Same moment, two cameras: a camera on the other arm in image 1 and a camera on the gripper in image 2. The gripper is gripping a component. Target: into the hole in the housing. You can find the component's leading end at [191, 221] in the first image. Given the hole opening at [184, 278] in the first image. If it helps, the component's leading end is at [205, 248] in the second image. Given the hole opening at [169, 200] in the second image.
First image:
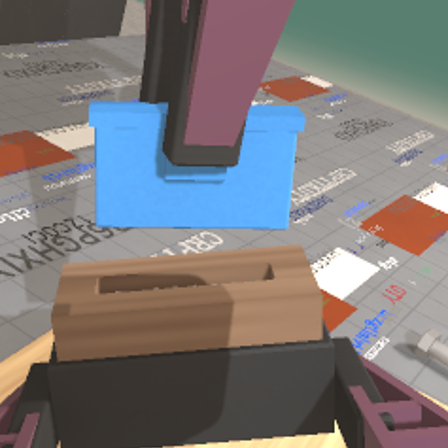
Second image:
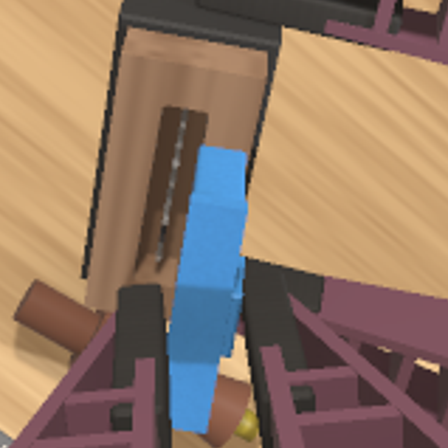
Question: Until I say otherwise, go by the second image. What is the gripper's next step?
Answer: Swing the component's back end 6 degrees further from the camera, pivoting on its leading end. Shift the component 5.3 mm to the left and 1.4 mm further from the camera. Then guide it straight in.
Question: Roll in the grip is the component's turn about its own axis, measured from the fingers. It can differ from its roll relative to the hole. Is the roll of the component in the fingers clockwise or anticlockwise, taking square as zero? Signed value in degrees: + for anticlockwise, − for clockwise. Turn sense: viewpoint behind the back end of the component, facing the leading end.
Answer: -13
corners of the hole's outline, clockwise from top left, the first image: [97, 277], [270, 262], [275, 279], [94, 294]
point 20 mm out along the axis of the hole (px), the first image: [174, 154]
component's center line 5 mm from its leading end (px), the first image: [192, 188]
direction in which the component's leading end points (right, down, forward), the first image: [-0.04, 0.92, 0.40]
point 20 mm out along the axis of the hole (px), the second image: [153, 295]
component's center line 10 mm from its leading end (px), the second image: [201, 292]
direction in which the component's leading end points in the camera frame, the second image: [0.05, -0.40, 0.91]
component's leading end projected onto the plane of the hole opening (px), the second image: [211, 197]
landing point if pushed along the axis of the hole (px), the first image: [196, 293]
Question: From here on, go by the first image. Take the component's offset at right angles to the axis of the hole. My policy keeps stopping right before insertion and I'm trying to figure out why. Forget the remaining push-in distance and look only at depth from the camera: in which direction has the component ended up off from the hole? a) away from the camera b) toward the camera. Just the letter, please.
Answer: b
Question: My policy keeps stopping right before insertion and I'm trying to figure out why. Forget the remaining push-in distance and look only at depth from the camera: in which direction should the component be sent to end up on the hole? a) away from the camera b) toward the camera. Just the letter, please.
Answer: a
